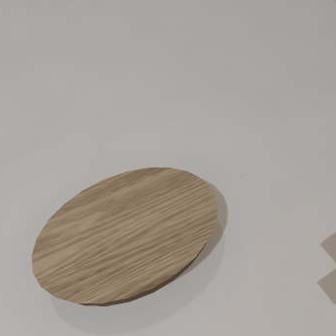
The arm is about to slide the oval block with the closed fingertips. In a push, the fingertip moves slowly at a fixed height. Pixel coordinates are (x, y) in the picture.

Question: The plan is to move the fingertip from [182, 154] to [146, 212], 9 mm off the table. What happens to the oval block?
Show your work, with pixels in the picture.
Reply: In the picture, it goes mostly down.
The center of mass is at [128, 235].
The push's line passes through the center of mass.
Pushing down, through the center of mass, slides it with almost no turn.
Answer: It slides along with almost no turn.
